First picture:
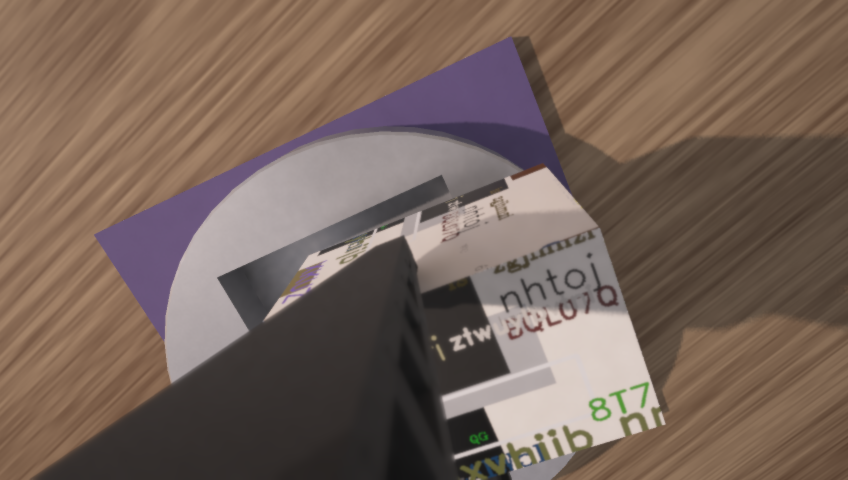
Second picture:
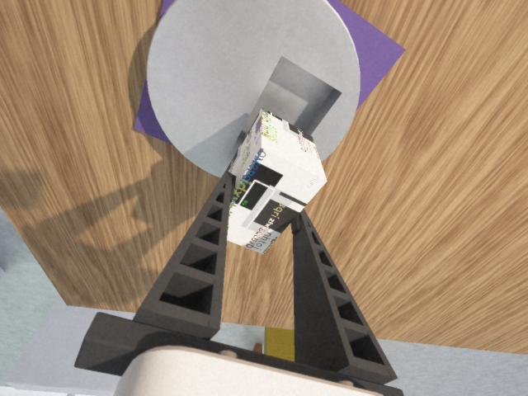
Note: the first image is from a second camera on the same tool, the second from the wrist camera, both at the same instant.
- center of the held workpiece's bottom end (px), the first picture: [449, 275]
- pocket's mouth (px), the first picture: [362, 293]
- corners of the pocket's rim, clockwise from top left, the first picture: [216, 277], [441, 174], [502, 309], [291, 400]
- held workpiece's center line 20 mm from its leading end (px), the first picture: [450, 313]
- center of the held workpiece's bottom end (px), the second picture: [262, 160]
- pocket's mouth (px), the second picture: [283, 122]
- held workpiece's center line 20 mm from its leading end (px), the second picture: [262, 177]
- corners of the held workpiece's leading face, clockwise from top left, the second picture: [262, 107], [312, 136], [263, 202], [219, 182]
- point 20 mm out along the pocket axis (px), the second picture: [283, 138]
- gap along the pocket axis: 12.0 mm
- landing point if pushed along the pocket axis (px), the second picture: [263, 150]
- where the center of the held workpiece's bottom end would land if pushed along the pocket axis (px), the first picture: [446, 260]
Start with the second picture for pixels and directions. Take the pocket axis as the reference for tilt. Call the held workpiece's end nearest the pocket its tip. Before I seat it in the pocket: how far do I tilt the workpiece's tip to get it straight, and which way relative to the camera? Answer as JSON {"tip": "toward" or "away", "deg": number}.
{"tip": "toward", "deg": 5}
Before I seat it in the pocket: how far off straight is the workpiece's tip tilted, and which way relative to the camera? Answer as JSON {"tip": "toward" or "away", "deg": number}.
{"tip": "away", "deg": 5}
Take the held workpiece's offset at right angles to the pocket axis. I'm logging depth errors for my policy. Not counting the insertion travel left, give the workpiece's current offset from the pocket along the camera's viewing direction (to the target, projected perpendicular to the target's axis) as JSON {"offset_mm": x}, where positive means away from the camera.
{"offset_mm": 20.5}
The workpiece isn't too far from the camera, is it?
Yes, it is.
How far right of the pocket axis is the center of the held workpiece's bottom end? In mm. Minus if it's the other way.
-12.2
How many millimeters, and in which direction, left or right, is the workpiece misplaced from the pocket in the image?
12.2 mm, left
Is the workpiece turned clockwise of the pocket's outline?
Yes.
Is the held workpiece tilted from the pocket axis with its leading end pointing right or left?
left
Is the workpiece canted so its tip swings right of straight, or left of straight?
Left
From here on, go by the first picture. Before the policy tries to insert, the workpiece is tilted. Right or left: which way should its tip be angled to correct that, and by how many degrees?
Left, 4 degrees
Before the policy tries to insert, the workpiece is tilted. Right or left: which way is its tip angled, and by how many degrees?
Right, 4 degrees
